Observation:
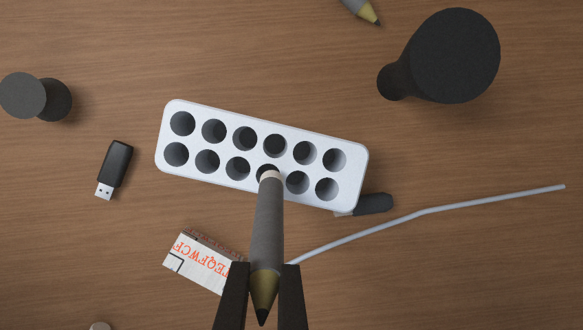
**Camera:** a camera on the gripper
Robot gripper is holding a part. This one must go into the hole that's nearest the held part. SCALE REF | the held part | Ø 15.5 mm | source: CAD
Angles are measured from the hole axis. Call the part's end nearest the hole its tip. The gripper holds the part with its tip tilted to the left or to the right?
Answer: The tip is tilted to the right.

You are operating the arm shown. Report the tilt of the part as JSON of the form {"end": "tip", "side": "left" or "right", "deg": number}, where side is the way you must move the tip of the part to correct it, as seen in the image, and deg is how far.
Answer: {"end": "tip", "side": "left", "deg": 1.6}

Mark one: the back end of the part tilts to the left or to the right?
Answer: left

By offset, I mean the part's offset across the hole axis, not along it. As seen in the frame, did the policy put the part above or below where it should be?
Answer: Below

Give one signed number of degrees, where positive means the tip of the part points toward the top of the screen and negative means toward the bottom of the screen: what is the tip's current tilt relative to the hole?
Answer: 17.2

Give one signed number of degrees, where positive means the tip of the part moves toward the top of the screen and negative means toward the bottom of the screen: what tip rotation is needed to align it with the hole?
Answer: -17.2

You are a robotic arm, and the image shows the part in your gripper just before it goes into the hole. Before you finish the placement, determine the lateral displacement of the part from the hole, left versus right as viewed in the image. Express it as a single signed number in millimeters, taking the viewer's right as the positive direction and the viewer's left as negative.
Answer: +2.4 mm
